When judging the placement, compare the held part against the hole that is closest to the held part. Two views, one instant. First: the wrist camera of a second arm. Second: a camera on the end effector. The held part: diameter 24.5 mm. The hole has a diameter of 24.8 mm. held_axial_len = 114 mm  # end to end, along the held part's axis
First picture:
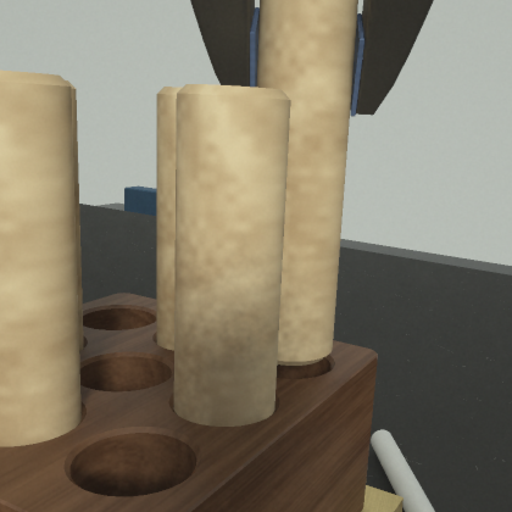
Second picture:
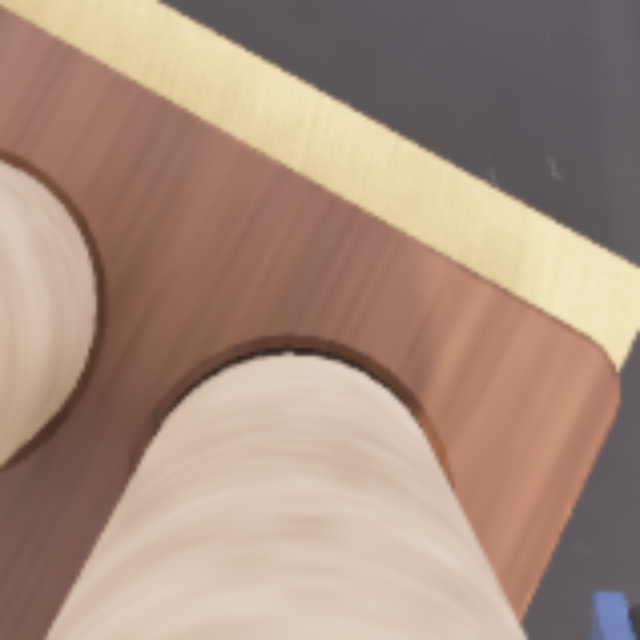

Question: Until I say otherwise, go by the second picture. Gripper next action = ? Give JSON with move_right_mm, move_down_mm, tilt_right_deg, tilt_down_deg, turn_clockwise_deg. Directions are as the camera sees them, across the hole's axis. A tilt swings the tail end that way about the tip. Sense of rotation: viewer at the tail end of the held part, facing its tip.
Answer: {"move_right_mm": -0.1, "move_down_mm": 0.0, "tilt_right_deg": 0, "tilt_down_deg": 0, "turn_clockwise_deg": 0}

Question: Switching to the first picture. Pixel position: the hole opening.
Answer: [288, 360]

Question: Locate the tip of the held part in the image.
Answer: [289, 351]

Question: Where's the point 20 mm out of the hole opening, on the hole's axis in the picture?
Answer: [292, 293]

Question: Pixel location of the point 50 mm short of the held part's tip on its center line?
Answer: [299, 175]

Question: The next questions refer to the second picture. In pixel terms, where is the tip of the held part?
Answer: [289, 518]

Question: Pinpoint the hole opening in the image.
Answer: [288, 513]

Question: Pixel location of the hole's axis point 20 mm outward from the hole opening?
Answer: [287, 566]

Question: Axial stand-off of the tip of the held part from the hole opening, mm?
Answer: 2.5 mm

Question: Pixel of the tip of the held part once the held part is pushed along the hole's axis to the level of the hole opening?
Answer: [289, 513]

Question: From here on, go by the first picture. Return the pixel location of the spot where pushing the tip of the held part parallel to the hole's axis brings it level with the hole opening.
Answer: [288, 360]
